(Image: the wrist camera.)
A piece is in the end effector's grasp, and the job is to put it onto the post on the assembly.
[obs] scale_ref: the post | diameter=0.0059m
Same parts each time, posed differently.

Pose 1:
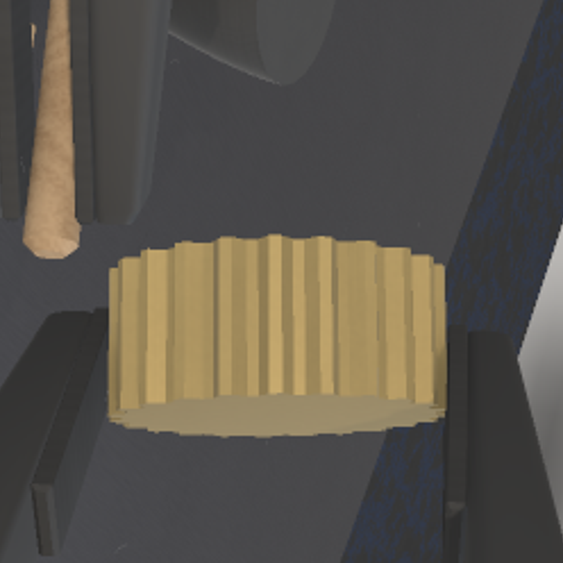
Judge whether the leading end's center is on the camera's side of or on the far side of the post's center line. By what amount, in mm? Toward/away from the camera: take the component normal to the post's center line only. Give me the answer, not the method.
6.7 mm to the camera's side
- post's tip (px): (49, 254)
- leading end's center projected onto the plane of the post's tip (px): (280, 259)

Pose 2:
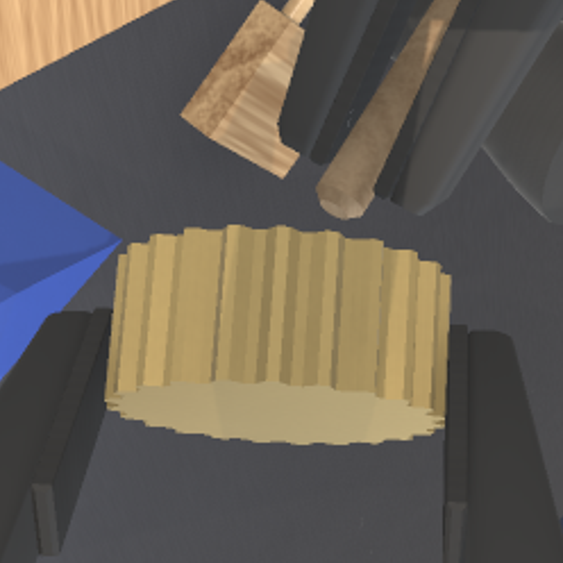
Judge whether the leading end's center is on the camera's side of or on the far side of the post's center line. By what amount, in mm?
1.2 mm to the far side
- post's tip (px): (333, 209)
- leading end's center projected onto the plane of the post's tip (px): (327, 210)

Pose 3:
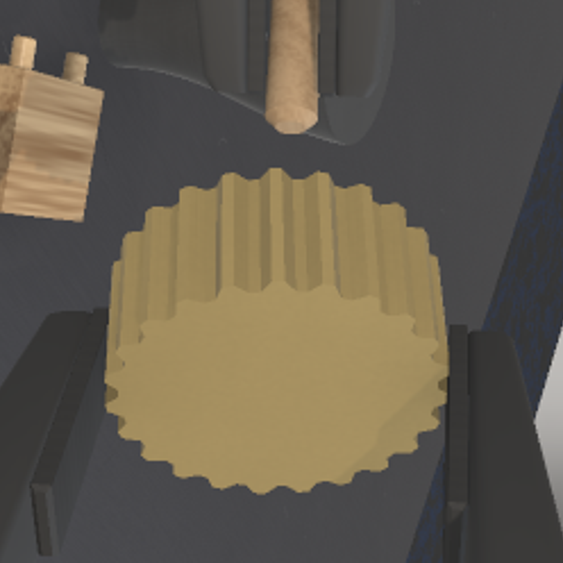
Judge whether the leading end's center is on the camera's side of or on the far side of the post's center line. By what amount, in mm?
2.2 mm to the far side
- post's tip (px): (290, 127)
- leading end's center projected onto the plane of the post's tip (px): (285, 136)

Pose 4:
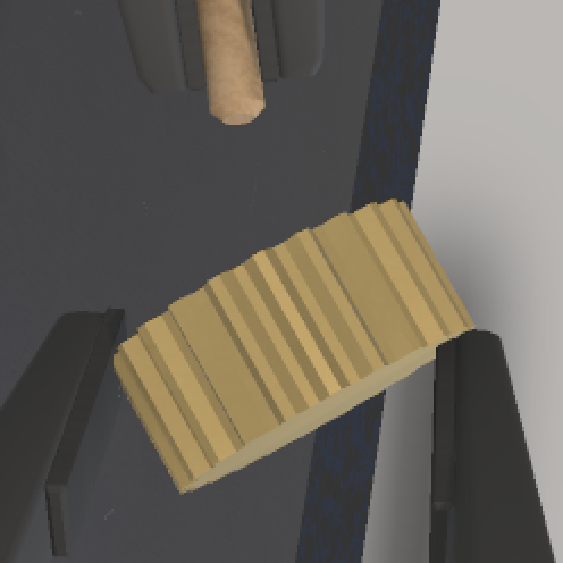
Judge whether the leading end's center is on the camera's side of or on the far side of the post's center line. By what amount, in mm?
3.3 mm to the far side
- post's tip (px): (238, 119)
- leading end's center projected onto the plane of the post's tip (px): (239, 129)

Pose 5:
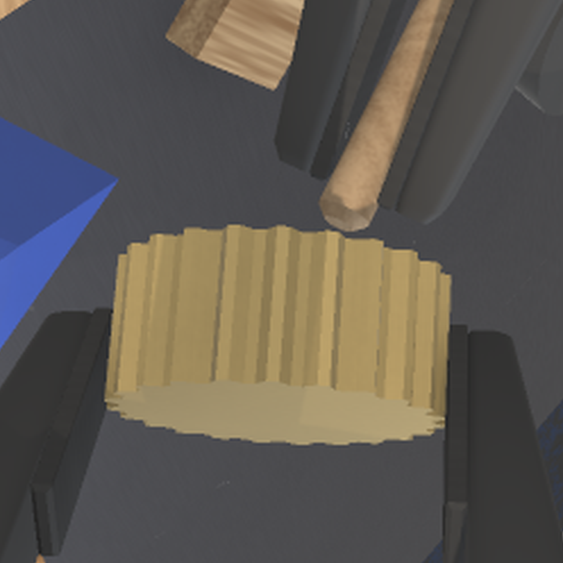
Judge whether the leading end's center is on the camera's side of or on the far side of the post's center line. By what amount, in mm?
3.0 mm to the far side
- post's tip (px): (338, 223)
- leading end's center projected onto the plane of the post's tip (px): (314, 220)

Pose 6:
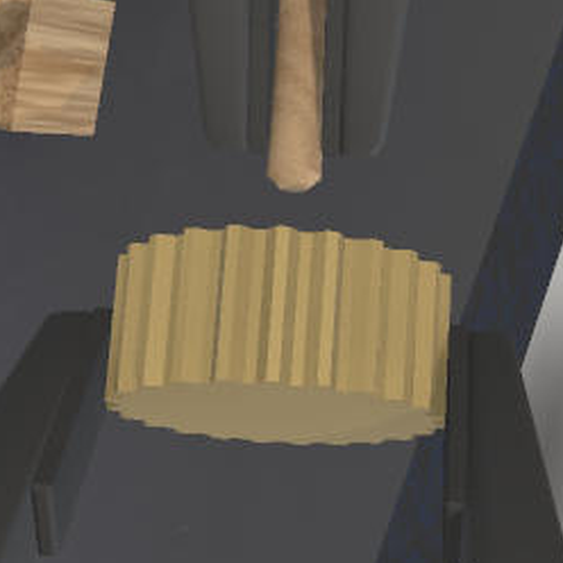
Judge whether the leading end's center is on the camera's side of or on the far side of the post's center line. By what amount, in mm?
0.0 mm
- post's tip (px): (293, 186)
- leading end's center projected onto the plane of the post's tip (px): (293, 186)

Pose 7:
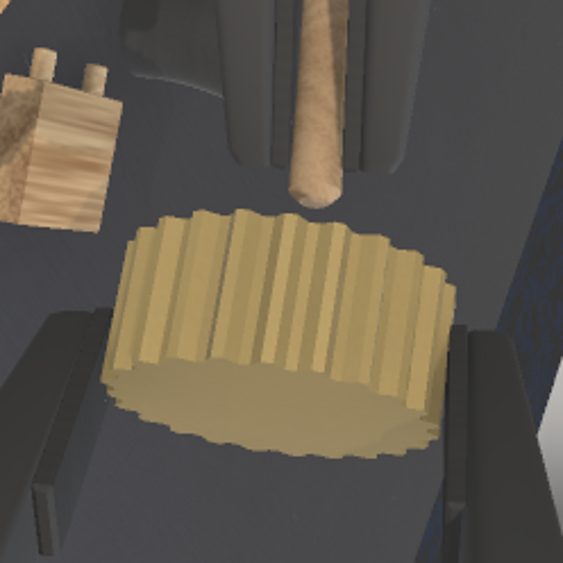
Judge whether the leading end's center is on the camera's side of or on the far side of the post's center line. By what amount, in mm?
3.0 mm to the camera's side
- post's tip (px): (314, 202)
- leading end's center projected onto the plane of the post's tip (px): (299, 190)

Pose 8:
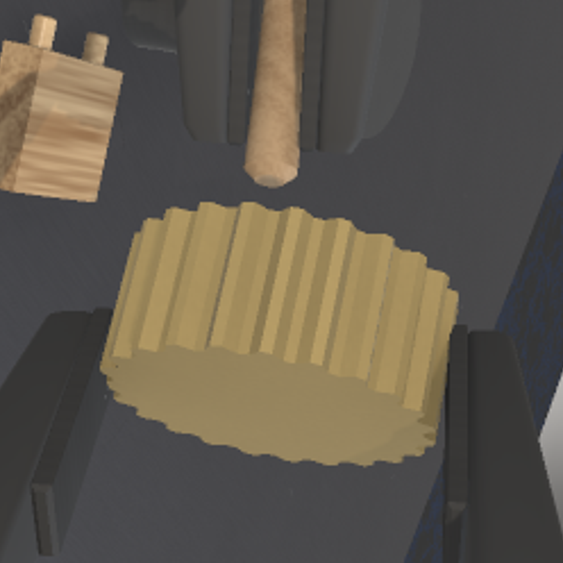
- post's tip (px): (269, 181)
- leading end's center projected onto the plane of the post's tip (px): (306, 184)
